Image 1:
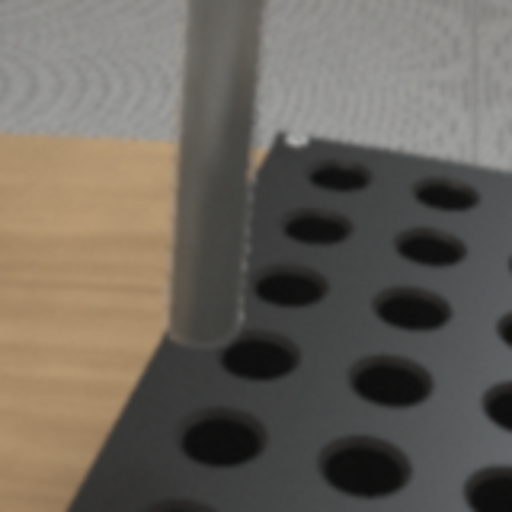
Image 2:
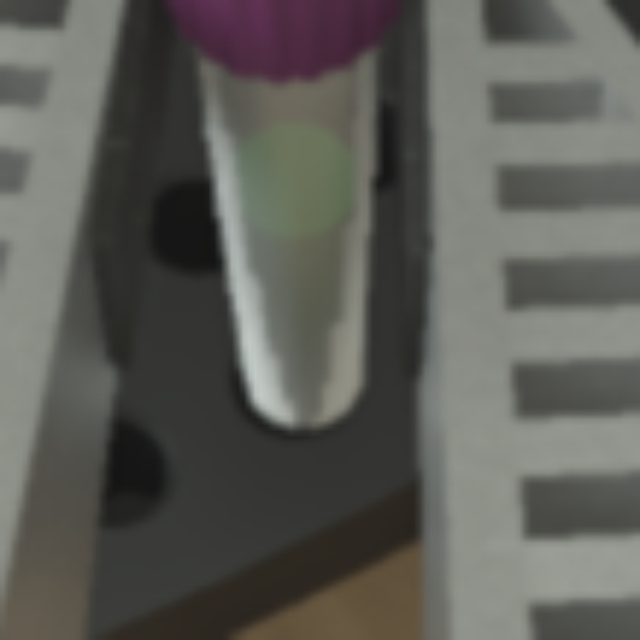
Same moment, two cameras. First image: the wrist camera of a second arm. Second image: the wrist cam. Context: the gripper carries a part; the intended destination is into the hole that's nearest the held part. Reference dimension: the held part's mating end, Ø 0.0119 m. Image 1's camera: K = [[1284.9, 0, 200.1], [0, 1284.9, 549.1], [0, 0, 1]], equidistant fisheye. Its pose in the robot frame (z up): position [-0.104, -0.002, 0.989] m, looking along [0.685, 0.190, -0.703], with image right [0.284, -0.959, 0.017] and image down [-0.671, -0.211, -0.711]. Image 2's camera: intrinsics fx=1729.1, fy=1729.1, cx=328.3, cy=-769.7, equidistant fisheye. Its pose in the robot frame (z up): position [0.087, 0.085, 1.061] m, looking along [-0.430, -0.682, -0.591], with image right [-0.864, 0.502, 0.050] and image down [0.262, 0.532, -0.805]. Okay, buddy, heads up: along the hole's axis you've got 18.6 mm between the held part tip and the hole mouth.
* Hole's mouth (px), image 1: (221, 436)
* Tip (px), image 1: (201, 330)
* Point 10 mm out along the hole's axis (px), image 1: (222, 387)
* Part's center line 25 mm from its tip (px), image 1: (211, 187)
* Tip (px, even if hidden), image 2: (304, 377)
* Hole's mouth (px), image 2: (296, 379)
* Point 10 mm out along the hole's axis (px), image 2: (299, 357)
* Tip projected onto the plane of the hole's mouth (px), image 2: (297, 418)
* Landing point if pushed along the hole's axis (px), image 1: (199, 422)
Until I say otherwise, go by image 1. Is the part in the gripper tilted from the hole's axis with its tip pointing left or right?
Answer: Left
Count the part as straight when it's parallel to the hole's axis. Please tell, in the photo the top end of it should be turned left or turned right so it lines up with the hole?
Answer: left
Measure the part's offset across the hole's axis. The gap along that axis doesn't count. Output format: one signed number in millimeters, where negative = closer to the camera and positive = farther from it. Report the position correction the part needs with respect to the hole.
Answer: -3.3
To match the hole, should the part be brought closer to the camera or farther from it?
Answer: Closer
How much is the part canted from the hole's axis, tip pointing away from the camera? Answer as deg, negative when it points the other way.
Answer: -1.7
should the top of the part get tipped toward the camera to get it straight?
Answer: yes
